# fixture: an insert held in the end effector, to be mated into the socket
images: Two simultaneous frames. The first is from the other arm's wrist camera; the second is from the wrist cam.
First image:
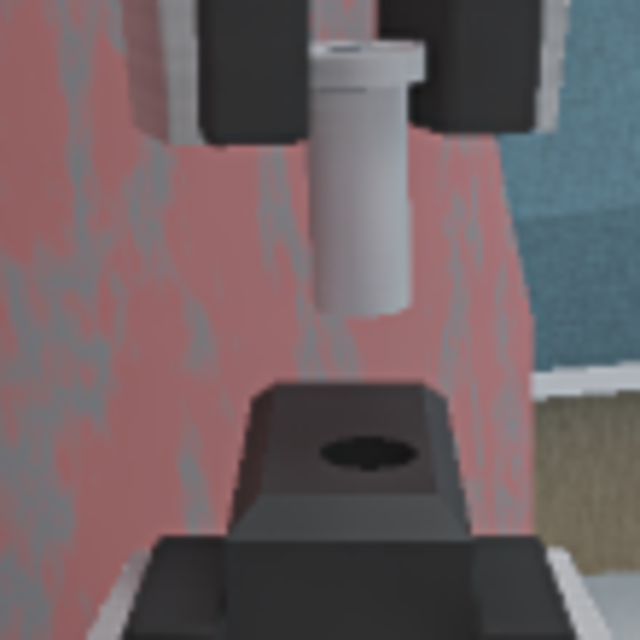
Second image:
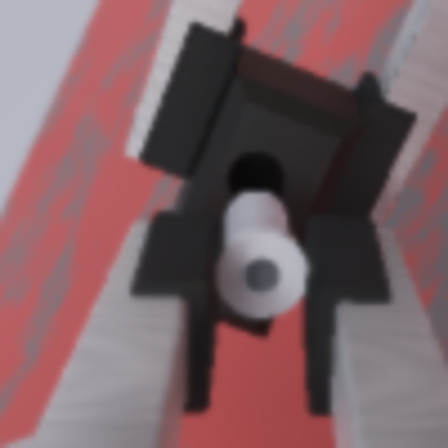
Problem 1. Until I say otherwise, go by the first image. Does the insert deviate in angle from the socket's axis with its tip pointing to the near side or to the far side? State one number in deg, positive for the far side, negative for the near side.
1
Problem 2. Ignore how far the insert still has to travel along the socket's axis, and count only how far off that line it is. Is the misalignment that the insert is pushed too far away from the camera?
Yes
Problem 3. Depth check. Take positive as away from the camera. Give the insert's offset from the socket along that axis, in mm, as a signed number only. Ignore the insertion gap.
+1.5
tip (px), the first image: (361, 303)
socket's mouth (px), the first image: (368, 453)
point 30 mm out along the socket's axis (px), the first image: (371, 30)
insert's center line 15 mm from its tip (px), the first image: (354, 89)
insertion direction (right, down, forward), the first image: [0.00, 0.89, 0.45]
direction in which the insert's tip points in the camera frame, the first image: [0.03, 0.89, 0.46]
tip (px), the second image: (256, 220)
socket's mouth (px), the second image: (256, 179)
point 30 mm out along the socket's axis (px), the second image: (256, 265)
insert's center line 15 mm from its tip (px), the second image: (261, 266)
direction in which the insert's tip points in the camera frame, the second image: [-0.05, -0.41, 0.91]
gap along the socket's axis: 11.1 mm
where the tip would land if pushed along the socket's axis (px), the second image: (256, 191)
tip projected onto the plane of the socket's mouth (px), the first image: (360, 446)
